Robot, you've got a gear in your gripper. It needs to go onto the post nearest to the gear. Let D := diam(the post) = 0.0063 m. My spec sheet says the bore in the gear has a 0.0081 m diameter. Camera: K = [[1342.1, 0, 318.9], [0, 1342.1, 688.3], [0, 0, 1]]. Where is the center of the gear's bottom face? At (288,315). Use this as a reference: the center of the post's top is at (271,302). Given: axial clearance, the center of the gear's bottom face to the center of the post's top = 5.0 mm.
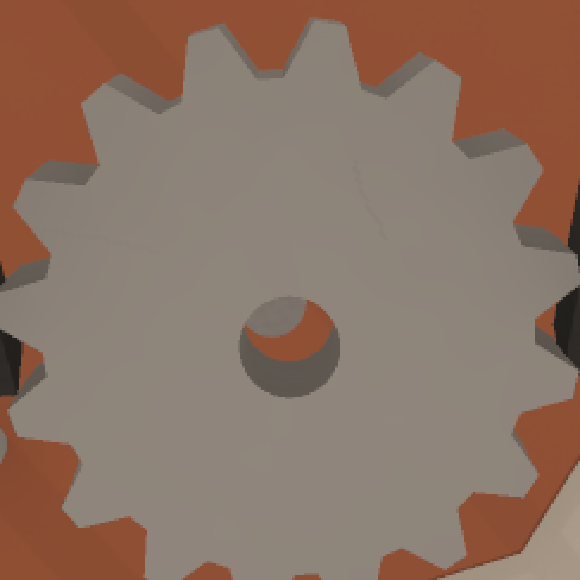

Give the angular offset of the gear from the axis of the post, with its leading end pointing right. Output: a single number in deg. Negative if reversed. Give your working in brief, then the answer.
Leading end at (288,315)
10 mm back along its center line: (289,342)
If it were straight, that would be at (293,344)
The difference has a component of 4.0 px left
At about 12.28 px/mm, that's 4.0 / 12.28 = 0.3 mm
Its rear end leans asin(0.3 / 10) = 2° that way, so its leading end points right
Final answer: 2
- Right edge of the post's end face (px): (306,301)
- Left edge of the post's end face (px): (237,302)
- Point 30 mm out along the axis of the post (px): (284,397)
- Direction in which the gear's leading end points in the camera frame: [-0.03, -0.47, 0.88]
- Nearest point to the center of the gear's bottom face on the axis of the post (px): (273,315)
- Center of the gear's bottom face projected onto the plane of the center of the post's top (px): (286,302)
